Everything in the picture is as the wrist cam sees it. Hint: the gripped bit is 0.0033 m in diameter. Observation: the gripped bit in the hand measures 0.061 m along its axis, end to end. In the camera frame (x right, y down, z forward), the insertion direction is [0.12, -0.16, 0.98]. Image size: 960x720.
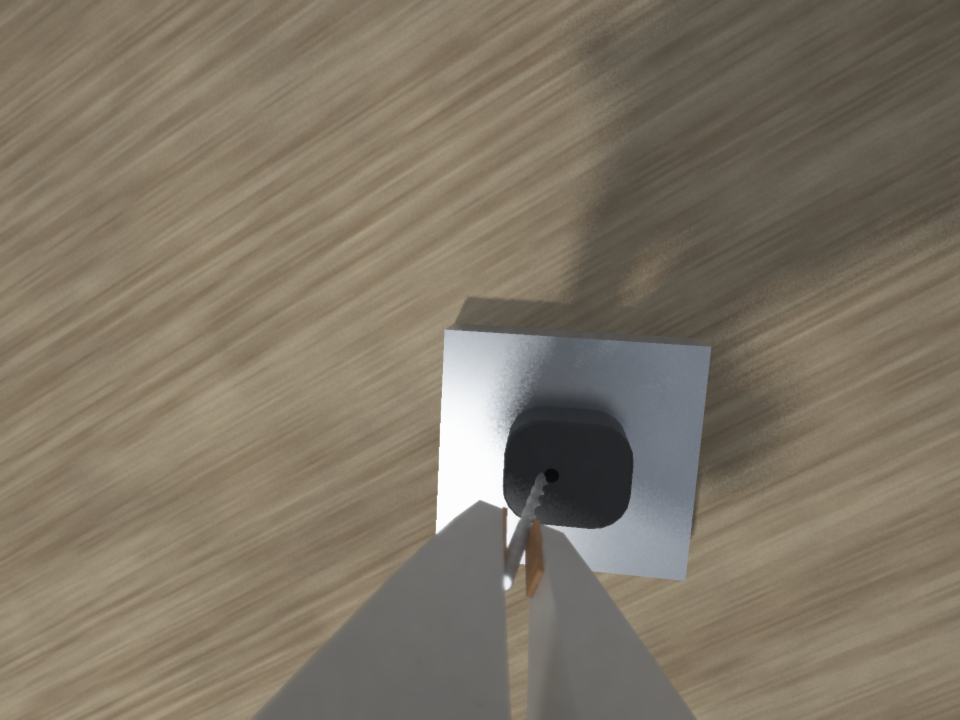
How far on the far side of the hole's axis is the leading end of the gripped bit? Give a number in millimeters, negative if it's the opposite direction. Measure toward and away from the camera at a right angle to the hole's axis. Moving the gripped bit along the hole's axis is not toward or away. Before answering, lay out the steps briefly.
Leading end at [542, 478], hole at [551, 475]
Gap along the axis ≈ 0.3 mm
Pushed straight in, it lands at [542, 478]
Its miss has a component of 3.1 px further from the camera
Scale that way ≈ 3.63 px/mm
Offset = 3.1 / 3.63 = 0.9 mm
=> 0.9

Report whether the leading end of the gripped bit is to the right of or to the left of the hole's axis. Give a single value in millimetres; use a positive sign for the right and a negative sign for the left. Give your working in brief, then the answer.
Leading end at [542, 478], hole at [551, 475]
Gap along the axis ≈ 0.3 mm
Pushed straight in, it lands at [542, 478]
Its miss has a component of 8.6 px to the left
Scale that way ≈ 3.81 px/mm
Offset = 8.6 / 3.81 = 2.3 mm
=> -2.3

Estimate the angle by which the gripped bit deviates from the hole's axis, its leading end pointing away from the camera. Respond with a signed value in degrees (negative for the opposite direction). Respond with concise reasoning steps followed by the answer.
Leading end at [542, 478]
50 mm back along its center line: [513, 556]
If it were straight, that would be at [536, 569]
The difference has a component of 10.3 px nearer to the camera
At about 4.98 px/mm, that's 10.3 / 4.98 = 2.1 mm
Its rear end leans asin(2.1 / 50) = 2° that way, so its leading end points further from the camera
=> 2

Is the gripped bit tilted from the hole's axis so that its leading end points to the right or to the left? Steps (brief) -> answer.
Leading end at [542, 478]
50 mm back along its center line: [513, 556]
If it were straight, that would be at [536, 569]
The difference has a component of 24.2 px to the left
At about 5.35 px/mm, that's 24.2 / 5.35 = 4.5 mm
Its rear end leans asin(4.5 / 50) = 5° that way, so its leading end points to the right
=> Right
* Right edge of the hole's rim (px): [559, 476]
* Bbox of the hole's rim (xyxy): [543, 468, 559, 482]
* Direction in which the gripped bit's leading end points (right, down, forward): [0.21, -0.11, 0.97]
